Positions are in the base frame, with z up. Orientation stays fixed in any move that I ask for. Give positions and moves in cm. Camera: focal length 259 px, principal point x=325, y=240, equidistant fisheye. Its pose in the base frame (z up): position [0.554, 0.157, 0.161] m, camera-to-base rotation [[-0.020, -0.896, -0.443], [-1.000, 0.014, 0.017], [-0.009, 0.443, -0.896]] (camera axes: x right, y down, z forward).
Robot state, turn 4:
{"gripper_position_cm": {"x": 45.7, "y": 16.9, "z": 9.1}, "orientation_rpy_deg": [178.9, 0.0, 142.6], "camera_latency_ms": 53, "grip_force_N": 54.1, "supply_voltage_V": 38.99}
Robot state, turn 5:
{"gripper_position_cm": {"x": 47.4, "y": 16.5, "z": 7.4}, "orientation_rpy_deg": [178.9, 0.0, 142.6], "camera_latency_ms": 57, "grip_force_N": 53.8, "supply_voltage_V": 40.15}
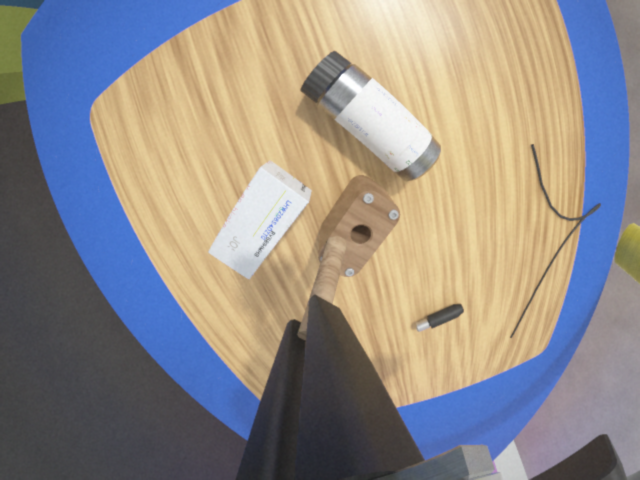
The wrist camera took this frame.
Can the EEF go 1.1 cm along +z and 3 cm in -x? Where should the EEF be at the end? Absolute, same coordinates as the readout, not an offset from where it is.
{"x": 44.4, "y": 16.5, "z": 8.5}
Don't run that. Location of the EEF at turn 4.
{"x": 45.7, "y": 16.9, "z": 9.1}
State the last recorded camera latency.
57 ms
